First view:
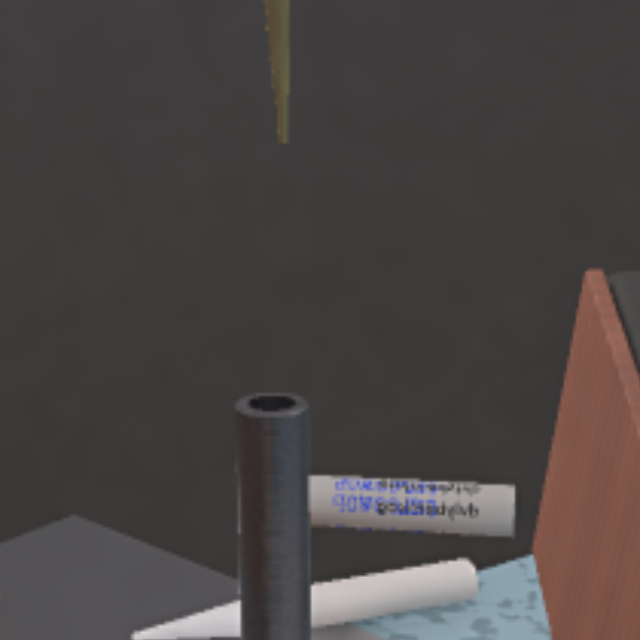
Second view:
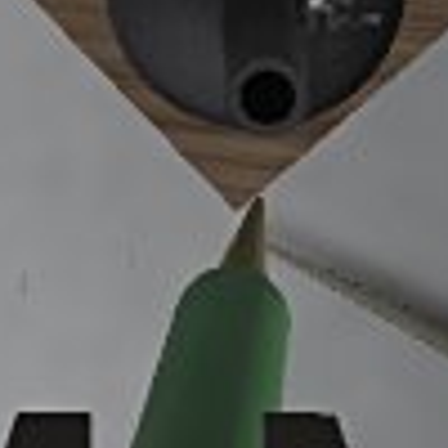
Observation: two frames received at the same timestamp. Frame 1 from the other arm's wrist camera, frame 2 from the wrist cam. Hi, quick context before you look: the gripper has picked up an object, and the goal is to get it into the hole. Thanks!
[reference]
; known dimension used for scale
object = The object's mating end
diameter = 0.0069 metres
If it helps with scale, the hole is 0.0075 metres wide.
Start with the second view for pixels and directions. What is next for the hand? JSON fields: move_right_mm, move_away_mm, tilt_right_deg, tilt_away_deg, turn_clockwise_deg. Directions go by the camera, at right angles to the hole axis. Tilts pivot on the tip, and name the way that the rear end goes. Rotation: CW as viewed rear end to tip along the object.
{"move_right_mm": 2.3, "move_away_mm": -0.9, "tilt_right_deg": 3, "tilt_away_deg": 7, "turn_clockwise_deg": 0}
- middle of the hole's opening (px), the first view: [272, 403]
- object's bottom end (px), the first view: [283, 142]
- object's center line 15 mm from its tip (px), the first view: [278, 39]
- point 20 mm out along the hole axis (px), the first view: [269, 277]
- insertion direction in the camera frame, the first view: [0.03, 0.95, 0.30]
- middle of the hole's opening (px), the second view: [267, 97]
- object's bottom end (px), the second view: [258, 202]
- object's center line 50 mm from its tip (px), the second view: [235, 307]
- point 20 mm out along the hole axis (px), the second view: [272, 141]
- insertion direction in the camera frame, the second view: [0.00, -0.28, 0.96]
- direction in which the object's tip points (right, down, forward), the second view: [0.07, -0.16, 0.98]
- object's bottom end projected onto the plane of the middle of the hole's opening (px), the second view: [250, 105]
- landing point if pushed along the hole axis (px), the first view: [287, 404]

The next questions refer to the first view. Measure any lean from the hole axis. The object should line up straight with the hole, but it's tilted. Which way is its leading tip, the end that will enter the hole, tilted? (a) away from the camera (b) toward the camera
a

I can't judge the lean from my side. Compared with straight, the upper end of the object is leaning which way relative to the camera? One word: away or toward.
toward
